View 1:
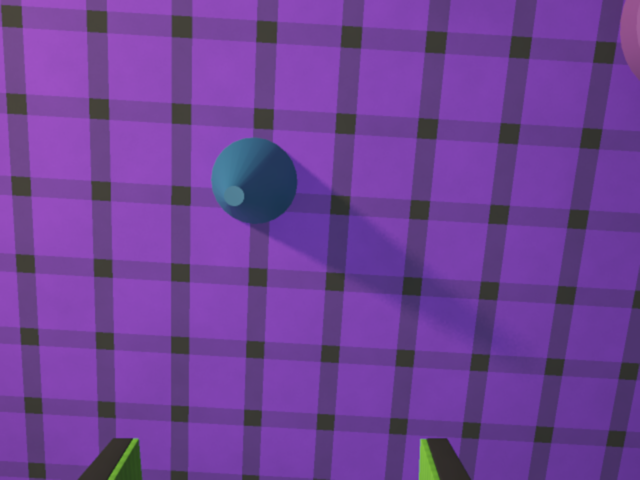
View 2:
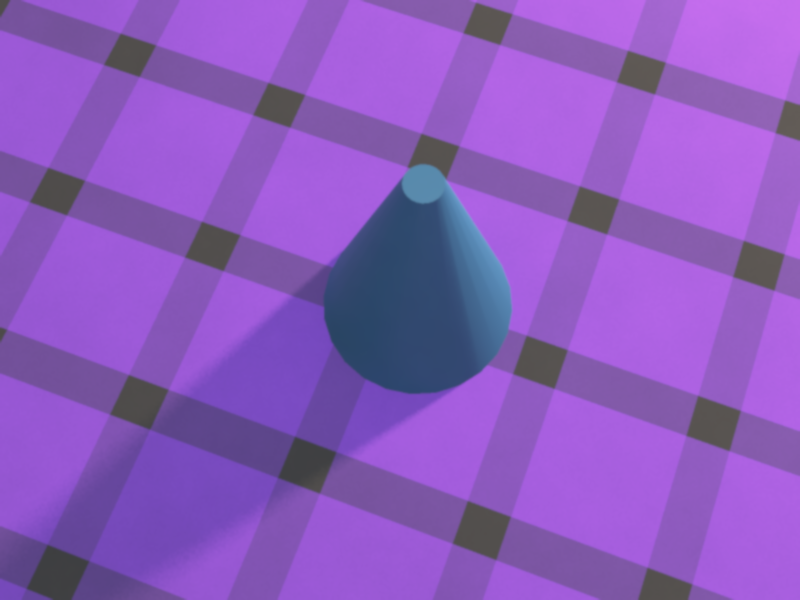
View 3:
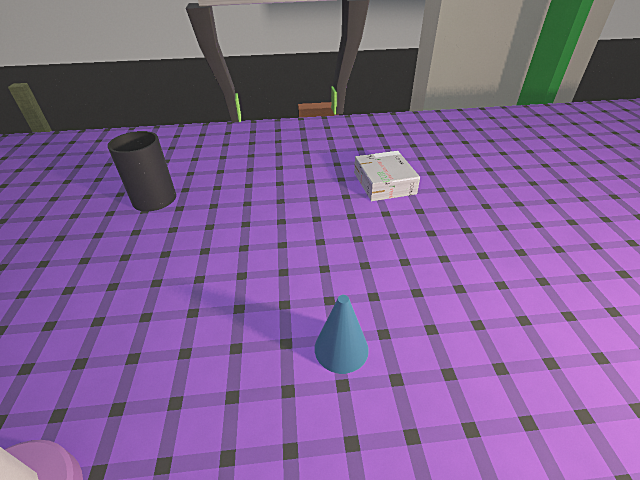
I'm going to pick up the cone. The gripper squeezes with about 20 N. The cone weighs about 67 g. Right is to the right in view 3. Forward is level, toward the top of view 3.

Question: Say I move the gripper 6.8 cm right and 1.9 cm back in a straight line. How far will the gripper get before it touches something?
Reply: All the way
